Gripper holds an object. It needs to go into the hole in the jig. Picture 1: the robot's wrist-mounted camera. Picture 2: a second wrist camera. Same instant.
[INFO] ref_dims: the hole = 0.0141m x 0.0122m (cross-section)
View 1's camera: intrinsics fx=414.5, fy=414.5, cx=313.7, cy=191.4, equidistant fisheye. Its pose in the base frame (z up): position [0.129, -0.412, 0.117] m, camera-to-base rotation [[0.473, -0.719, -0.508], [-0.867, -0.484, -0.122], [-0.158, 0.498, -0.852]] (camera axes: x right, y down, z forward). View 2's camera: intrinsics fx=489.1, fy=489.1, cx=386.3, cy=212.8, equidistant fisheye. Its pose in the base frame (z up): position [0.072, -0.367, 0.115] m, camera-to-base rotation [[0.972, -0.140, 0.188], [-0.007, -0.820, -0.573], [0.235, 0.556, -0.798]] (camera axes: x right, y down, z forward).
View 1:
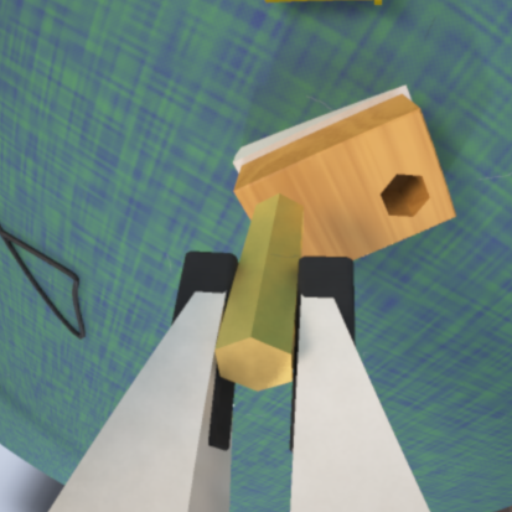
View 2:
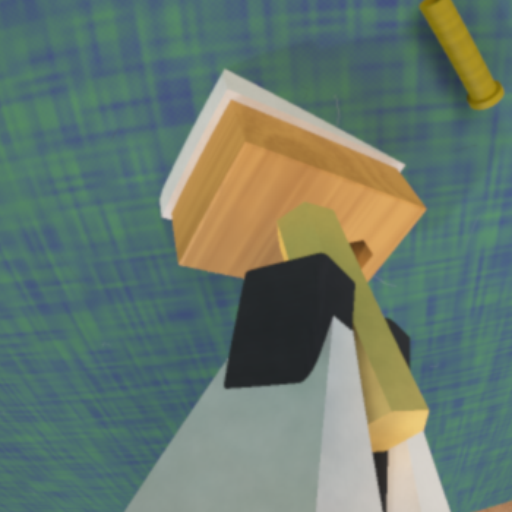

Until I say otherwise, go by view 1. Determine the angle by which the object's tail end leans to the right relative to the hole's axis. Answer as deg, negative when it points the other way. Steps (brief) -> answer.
Tip at [280, 217]
30 mm back along its center line: [263, 309]
If it were straight, that would be at [275, 306]
The difference has a component of 12.8 px to the left
At about 6.01 px/mm, that's 12.8 / 6.01 = 2.1 mm
Its tail end leans asin(2.1 / 30) = 4° that way, so its tip points to the right
So: -4
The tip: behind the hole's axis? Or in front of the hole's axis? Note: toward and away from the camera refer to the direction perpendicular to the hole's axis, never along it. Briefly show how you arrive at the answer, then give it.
View 1: tip at [280, 217], hole at [405, 196]
View 2: tip at [306, 227], hole at [347, 259]
Let g be the gap along the axis, d the offset away from view 1's camera, and s the offset to the right in view 1
s ≈ -30.6 mm
In view 1 it looks -9.3 mm out along the axis: 0.49 g + 0.83 d + 0.24 s = -9.3
In view 2 it looks -8.6 mm out along the axis: 0.77 g + 0.29 d + 0.56 s = -8.6
Solving: g = 15.4 mm, d = -11.4 mm
So: In front
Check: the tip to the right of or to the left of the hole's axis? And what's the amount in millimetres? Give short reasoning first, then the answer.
Tip at [280, 217], hole at [405, 196]
Gap along the axis ≈ 15.4 mm
Pushed straight in, it lands at [281, 188]
Its miss has a component of 118.4 px to the left
Scale that way ≈ 3.87 px/mm
Offset = 118.4 / 3.87 = 30.6 mm
So: 30.6 mm left
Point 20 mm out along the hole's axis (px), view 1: [426, 234]
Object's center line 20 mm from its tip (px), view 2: [337, 309]
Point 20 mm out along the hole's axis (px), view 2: [379, 320]
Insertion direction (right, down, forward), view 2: [-0.40, -0.63, 0.67]
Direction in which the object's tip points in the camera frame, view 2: [-0.36, -0.60, 0.71]
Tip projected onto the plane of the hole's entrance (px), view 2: [284, 179]
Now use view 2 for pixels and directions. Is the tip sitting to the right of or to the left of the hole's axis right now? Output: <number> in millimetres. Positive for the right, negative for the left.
-5.0
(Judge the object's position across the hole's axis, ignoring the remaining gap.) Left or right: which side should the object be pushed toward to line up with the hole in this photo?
right
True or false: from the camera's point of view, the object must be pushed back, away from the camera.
True
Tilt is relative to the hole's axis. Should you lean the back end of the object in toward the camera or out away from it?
away
